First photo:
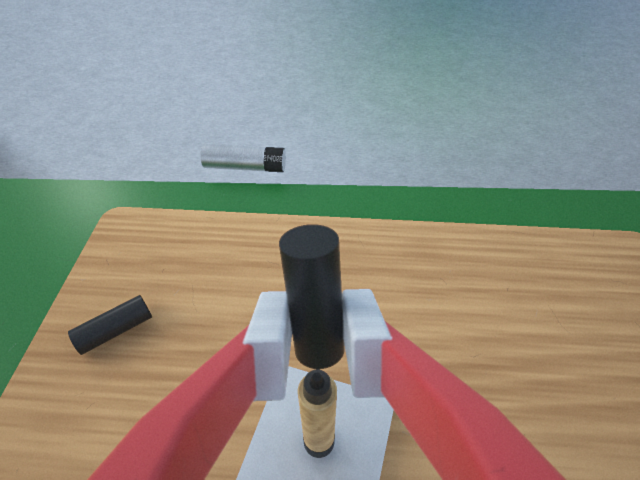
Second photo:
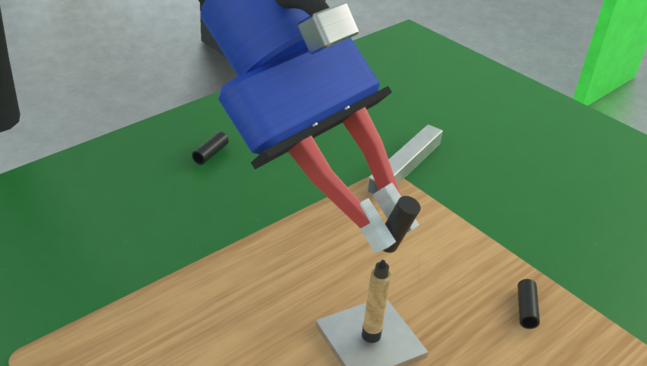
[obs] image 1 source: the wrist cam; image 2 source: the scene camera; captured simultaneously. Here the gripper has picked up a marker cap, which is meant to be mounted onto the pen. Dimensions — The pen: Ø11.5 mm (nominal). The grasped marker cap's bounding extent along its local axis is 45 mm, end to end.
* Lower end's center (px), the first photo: (319, 349)
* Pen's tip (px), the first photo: (316, 376)
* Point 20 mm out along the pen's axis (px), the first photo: (316, 353)
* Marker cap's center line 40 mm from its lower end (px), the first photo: (310, 254)
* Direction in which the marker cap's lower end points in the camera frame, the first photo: [0.07, 0.82, 0.56]
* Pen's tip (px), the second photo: (383, 261)
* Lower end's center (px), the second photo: (386, 243)
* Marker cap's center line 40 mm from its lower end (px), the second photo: (406, 209)
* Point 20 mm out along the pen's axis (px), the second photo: (386, 241)
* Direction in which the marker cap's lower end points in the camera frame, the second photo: [-0.30, 0.66, 0.69]
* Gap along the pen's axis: 20 mm
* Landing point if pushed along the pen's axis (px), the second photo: (383, 263)
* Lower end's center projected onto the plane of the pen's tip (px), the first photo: (320, 373)

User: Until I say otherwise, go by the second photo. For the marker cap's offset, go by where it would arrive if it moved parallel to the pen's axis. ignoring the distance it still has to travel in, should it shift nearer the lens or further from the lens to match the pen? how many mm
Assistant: further from the lens, 2 mm

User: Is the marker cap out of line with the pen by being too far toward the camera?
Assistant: Yes

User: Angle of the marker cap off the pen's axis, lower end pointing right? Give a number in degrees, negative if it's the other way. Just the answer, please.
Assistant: -14.7

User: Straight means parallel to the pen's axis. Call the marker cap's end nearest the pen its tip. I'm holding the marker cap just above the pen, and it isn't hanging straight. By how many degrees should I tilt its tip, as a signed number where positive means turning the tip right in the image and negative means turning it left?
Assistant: 14.7°

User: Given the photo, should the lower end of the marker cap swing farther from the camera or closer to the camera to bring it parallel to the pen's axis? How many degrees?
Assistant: Closer, 6.1 deg

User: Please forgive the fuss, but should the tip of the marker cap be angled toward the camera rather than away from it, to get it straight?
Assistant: Yes

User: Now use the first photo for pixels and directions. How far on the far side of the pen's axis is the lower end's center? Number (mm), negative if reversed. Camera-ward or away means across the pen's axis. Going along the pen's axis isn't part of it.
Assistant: 1

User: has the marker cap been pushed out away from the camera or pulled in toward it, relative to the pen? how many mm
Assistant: pushed out away from the camera, 1 mm
